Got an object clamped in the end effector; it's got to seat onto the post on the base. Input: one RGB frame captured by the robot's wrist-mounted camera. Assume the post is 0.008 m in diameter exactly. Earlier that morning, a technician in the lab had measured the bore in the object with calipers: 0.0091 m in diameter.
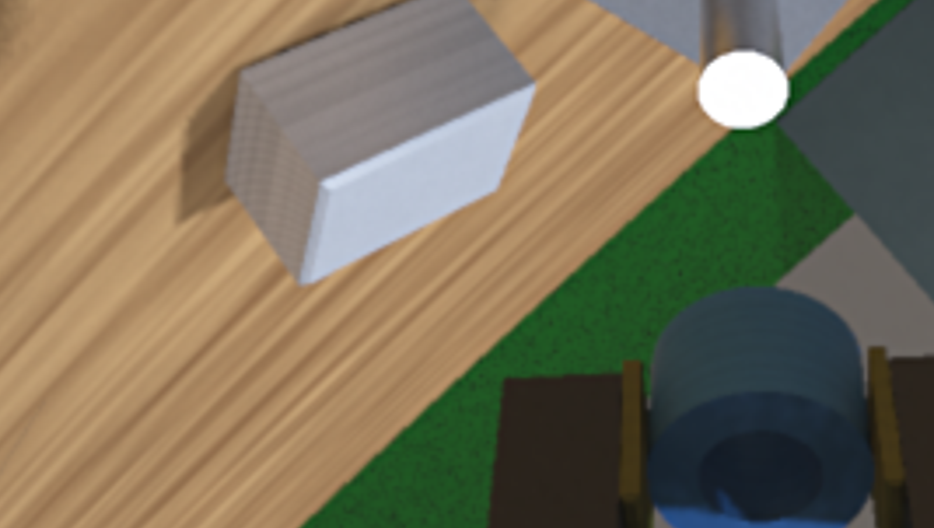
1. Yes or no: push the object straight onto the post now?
No. Swing the object's back end 2° farther from the camera, pivoting on its leading end. Move the object 0.3 cm closer to the camera. Then push it straight on.

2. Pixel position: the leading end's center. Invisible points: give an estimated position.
(757, 368)

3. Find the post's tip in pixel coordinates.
(743, 90)

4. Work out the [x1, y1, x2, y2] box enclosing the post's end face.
[700, 53, 785, 125]

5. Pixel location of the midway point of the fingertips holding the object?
(757, 408)

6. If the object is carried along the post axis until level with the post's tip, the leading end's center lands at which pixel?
(744, 116)

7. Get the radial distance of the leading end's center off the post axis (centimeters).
0.3
